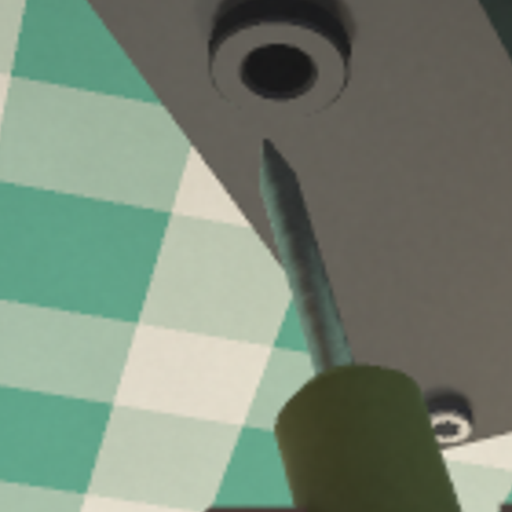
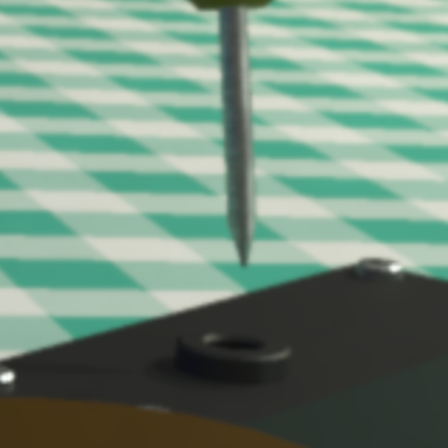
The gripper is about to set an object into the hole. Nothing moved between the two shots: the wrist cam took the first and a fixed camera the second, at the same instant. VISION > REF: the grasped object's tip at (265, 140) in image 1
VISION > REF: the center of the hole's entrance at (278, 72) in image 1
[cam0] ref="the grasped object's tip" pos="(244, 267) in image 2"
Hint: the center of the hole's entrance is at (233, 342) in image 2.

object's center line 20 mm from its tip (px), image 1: (320, 320)
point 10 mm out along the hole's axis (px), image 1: (273, 155)
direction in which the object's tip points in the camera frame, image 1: [-0.25, -0.70, 0.67]
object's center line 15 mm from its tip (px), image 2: (237, 125)
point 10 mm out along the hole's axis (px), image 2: (242, 250)
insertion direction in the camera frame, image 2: [-0.08, 0.96, 0.25]
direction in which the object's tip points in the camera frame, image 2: [0.05, 1.00, 0.03]
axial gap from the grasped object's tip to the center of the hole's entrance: 8 mm
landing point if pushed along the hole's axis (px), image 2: (236, 343)
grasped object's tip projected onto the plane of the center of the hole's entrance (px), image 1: (270, 71)
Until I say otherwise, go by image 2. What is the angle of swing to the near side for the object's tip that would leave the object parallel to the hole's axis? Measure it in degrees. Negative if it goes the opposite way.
-12.1
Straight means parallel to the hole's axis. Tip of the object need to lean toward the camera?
No
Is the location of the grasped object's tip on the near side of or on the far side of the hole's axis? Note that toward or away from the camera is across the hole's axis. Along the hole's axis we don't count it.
near side
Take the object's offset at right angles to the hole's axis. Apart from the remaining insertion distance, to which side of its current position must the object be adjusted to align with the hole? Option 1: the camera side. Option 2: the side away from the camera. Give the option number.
2
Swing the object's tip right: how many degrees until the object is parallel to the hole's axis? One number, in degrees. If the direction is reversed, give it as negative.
-8.3
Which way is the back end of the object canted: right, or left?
It's canted left.
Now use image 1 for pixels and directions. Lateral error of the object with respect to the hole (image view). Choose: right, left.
Left
